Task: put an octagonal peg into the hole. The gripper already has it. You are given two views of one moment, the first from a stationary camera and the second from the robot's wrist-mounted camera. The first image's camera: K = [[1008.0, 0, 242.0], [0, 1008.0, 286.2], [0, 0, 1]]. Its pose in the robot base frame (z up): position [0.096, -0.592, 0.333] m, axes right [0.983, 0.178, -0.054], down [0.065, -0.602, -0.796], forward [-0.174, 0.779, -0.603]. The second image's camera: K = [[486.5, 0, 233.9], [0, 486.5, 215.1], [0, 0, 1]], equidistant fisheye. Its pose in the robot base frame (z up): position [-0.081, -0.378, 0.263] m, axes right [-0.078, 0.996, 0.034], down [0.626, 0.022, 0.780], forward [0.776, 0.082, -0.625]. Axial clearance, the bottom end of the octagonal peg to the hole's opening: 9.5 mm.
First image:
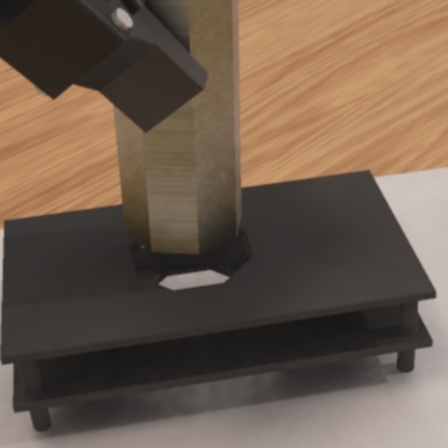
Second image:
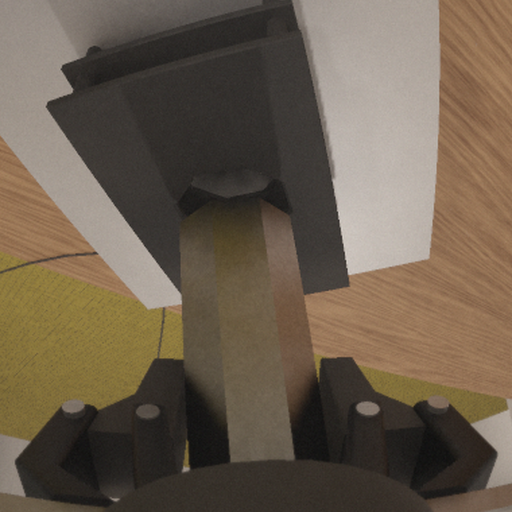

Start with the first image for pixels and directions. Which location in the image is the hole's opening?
(190, 251)
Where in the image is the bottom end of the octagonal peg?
(184, 223)
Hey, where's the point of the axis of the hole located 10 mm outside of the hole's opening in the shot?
(187, 221)
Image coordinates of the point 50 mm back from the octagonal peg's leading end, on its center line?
(174, 50)
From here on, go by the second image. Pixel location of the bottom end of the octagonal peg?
(234, 232)
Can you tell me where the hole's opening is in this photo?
(234, 208)
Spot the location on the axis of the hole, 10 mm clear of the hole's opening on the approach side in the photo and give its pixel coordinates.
(235, 235)
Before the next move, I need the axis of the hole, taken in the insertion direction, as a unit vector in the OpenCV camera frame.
[-0.03, -0.78, 0.63]
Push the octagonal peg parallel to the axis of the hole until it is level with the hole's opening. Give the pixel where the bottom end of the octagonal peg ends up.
(233, 206)
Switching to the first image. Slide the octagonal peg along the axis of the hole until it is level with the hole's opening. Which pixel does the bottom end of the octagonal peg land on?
(187, 251)
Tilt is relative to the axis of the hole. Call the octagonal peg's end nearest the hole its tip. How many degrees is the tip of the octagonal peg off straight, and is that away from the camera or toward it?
2°, toward the camera
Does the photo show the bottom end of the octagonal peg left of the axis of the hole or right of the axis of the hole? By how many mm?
left, 1.0 mm
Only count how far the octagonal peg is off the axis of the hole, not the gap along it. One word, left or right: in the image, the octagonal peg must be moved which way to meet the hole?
right
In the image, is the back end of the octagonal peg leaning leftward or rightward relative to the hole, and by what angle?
Rightward, 3°
